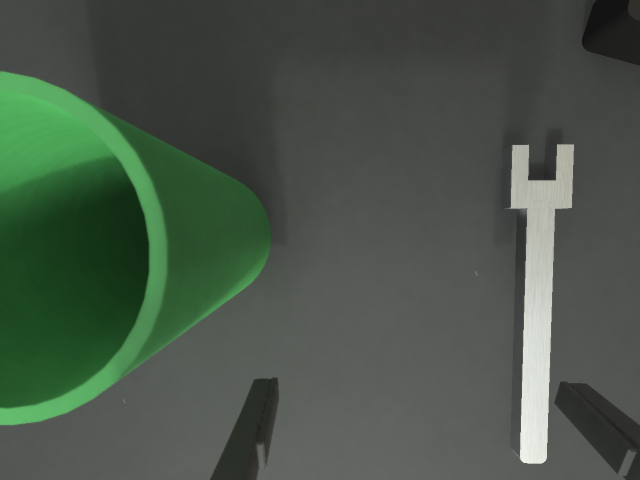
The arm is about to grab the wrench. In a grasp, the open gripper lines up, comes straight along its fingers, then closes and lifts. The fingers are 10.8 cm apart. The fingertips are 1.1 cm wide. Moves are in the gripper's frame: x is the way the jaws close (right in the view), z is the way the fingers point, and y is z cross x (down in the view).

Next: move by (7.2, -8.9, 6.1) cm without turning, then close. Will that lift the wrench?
No
